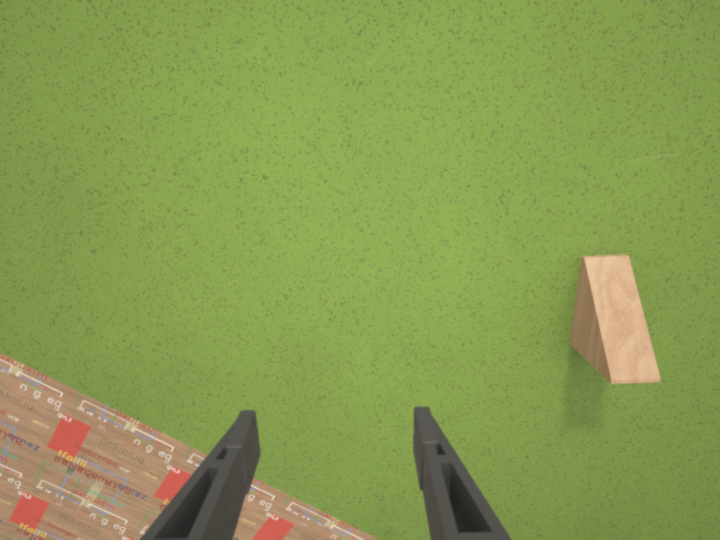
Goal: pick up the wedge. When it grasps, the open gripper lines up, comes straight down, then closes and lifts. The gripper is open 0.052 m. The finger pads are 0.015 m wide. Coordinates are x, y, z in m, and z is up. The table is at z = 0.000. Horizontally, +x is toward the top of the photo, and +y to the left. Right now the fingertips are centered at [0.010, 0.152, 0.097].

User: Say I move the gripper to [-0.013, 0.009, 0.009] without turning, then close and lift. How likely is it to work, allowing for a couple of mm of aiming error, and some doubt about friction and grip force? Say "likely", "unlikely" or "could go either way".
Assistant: likely

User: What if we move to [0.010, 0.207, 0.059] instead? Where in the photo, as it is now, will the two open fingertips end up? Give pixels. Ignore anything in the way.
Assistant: [149, 370] and [272, 367]

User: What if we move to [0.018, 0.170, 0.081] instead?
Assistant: [218, 385] and [359, 382]

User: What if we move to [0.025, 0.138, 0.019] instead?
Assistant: [319, 302] and [422, 299]

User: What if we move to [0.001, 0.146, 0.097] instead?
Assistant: [278, 454] and [430, 451]
